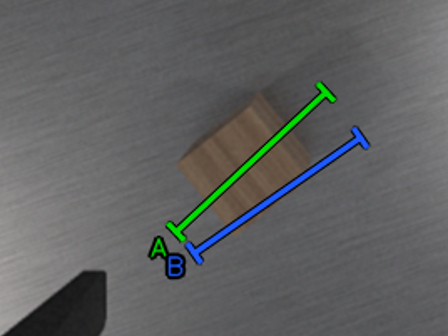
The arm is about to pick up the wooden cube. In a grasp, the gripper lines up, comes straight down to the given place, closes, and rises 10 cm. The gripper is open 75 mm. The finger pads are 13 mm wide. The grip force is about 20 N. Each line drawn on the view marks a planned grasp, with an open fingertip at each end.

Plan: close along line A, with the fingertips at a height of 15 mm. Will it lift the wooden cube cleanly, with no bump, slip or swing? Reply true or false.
true
